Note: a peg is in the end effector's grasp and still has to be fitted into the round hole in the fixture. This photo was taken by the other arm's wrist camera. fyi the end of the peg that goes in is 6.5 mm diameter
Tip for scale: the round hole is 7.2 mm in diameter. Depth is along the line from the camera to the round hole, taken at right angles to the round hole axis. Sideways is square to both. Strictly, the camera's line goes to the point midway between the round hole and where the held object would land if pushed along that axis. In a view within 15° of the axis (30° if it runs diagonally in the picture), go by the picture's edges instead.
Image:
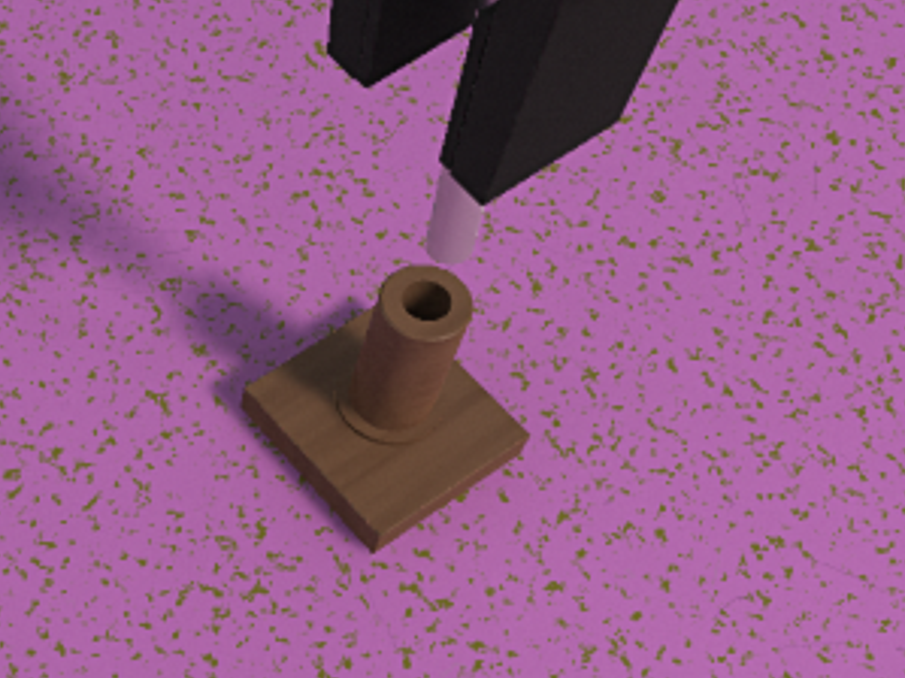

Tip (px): (448, 246)
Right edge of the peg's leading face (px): (472, 252)
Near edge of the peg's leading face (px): (442, 263)
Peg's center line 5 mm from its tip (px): (455, 220)
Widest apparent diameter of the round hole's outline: 51 px
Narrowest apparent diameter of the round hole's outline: 40 px
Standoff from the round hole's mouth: 12 mm
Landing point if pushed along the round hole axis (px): (428, 300)
